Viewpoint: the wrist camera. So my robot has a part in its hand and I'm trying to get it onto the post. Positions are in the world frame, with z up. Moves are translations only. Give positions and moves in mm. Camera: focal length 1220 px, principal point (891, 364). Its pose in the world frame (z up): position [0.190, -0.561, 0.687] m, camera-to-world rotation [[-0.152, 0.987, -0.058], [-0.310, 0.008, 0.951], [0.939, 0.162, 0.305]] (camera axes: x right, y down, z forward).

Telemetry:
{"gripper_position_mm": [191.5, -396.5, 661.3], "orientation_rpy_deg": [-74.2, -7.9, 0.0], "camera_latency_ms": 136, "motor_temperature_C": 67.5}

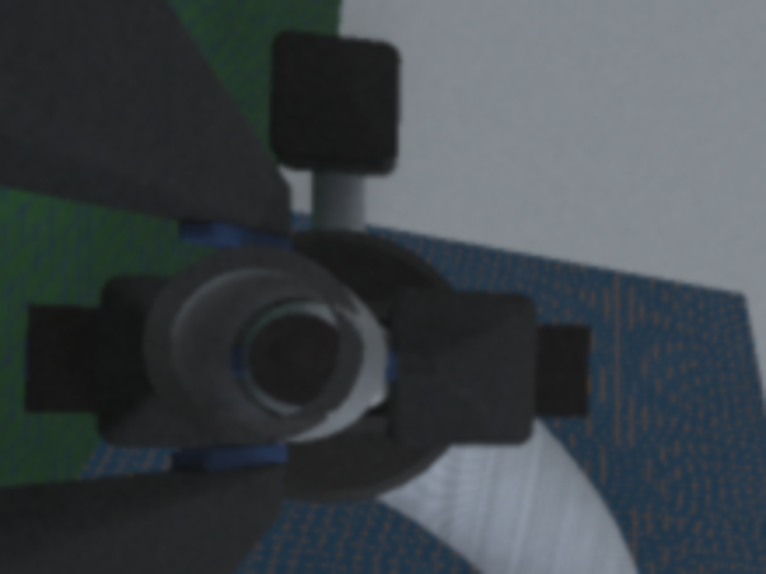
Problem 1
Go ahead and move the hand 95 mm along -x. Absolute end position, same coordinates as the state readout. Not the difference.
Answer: [96.5, -396.5, 661.3]
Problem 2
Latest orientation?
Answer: [-74.2, -7.9, 0.0]
